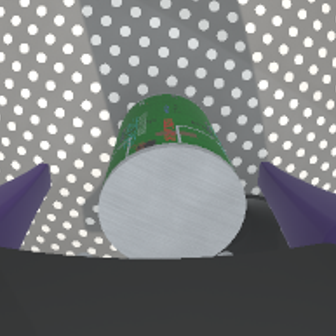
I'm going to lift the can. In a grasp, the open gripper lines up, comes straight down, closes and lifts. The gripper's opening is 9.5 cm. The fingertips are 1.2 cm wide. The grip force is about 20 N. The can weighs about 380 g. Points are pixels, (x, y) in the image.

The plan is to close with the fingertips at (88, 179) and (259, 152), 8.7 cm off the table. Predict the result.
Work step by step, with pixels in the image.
Way in: clear.
The fingers overlap it by 2.3 cm from their tips.
Width at the pads: 7.1 cm
Once gripped, the pads press on it about 15° from head-on.
Weight: about 380 g
Center of mass: (168, 167), 1.5 cm horizontally from the middle of where it's gripped
The pads can hold that.
Answer: It's held firmly, and lifts cleanly.
